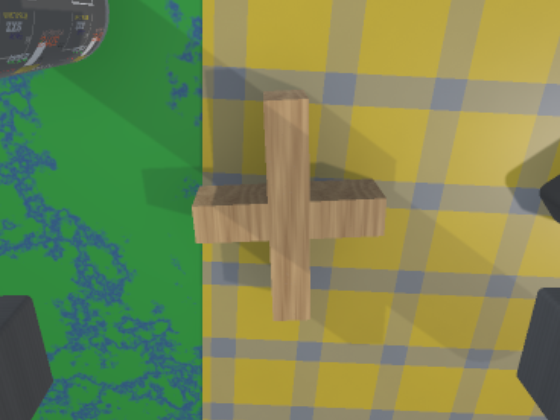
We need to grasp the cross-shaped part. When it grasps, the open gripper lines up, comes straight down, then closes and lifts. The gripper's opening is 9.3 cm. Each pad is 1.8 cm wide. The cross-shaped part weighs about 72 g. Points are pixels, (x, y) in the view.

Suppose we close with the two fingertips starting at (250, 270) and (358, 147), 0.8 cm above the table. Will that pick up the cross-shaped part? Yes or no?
Yes
